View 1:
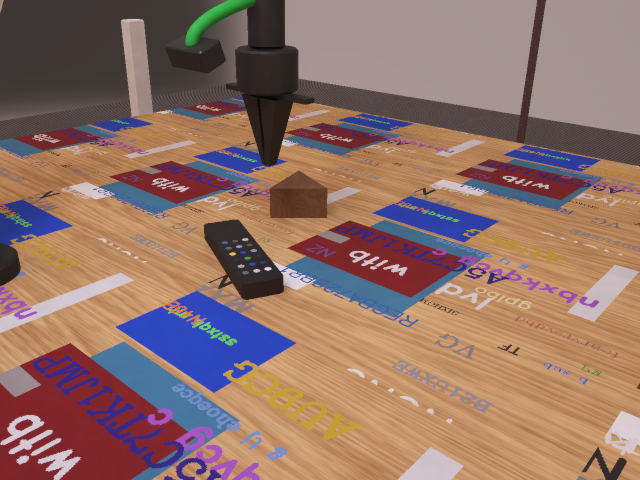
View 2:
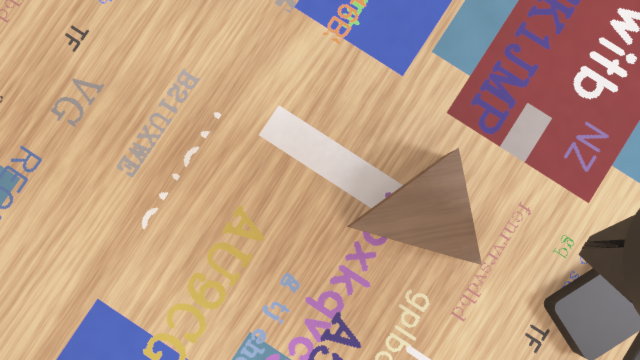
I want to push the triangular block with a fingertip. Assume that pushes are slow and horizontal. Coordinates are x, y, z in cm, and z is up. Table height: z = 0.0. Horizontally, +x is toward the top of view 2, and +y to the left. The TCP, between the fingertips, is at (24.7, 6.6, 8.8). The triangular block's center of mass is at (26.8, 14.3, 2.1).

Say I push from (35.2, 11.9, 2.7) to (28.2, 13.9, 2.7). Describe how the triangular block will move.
It slides, and turns clockwise by about 25° (seen from above).
